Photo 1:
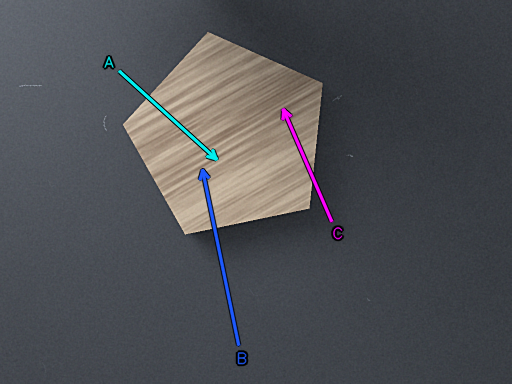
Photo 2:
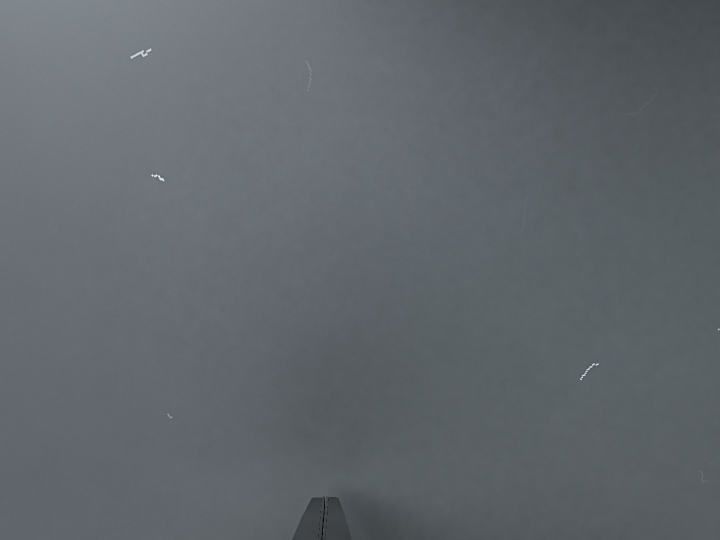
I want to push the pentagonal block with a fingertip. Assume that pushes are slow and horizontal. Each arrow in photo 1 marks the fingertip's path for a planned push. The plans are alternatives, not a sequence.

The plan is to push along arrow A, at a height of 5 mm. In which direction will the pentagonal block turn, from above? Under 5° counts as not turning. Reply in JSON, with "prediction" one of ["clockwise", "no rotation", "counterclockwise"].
{"prediction": "counterclockwise"}

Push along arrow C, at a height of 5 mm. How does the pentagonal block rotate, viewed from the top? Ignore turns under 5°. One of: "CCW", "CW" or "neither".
CCW
